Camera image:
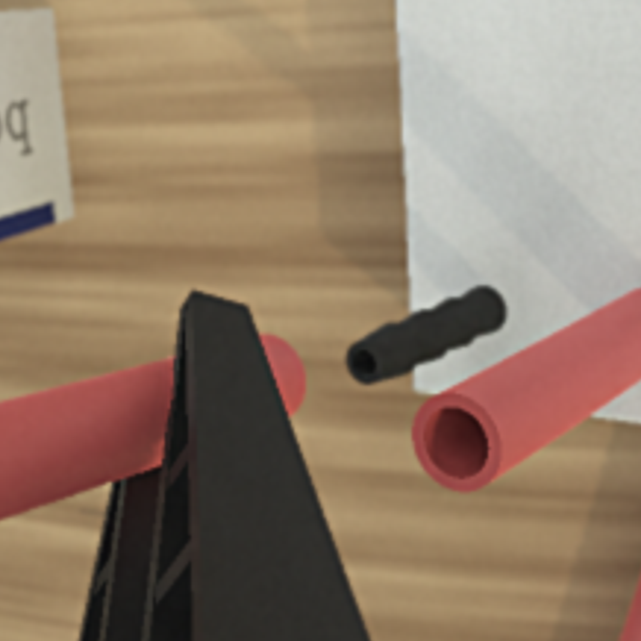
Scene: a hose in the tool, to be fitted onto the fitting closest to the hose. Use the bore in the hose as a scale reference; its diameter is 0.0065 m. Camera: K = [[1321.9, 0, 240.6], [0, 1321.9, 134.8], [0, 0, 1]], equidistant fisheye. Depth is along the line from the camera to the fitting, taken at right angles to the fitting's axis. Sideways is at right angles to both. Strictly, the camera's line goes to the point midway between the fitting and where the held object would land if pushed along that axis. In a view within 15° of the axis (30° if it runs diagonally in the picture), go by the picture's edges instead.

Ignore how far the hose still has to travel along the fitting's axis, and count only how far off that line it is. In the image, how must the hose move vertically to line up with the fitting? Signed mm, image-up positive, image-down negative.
-2.4 mm

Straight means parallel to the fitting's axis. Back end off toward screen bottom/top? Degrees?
Toward screen top, 2°

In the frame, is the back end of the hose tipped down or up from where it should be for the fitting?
up

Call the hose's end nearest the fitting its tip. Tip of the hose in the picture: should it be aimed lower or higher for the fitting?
higher

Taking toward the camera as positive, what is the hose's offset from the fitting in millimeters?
-2.4 mm

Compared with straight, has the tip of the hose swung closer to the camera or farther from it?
farther

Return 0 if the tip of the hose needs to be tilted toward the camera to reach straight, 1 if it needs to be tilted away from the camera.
0

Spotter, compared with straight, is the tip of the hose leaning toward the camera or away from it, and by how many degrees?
Away from the camera, 6°
